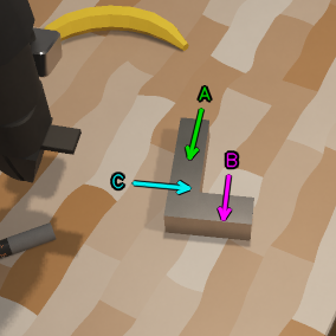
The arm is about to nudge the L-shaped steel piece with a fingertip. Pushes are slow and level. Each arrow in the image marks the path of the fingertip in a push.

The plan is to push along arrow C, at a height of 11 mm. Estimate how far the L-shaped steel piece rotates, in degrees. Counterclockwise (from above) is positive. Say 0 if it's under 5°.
0
